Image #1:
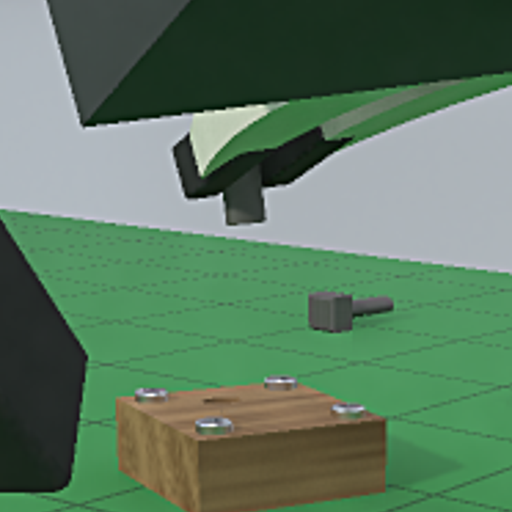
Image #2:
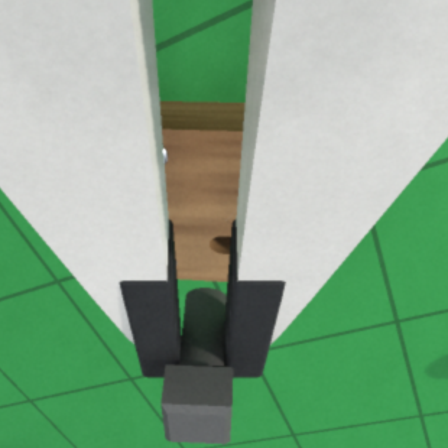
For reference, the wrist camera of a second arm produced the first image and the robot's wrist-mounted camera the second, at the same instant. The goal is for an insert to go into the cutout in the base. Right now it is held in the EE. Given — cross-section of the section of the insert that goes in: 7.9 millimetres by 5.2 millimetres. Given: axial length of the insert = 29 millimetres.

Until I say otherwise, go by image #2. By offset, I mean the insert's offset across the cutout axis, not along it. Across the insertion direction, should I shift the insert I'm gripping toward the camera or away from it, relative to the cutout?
I should shift it away from the camera.

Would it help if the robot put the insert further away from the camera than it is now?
Yes

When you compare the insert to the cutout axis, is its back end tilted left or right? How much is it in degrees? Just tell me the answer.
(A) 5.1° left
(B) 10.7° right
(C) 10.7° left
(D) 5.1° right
D

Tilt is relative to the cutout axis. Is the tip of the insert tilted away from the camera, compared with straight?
No
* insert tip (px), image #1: (246, 223)
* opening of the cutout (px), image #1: (221, 400)
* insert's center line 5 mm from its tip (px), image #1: (243, 196)
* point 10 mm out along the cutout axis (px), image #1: (220, 351)
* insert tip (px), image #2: (206, 296)
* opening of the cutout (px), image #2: (225, 245)
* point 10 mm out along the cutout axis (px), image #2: (220, 269)
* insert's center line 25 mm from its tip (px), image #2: (198, 406)
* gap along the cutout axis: 37.1 mm
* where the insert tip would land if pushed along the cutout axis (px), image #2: (225, 195)
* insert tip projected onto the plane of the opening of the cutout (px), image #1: (249, 414)
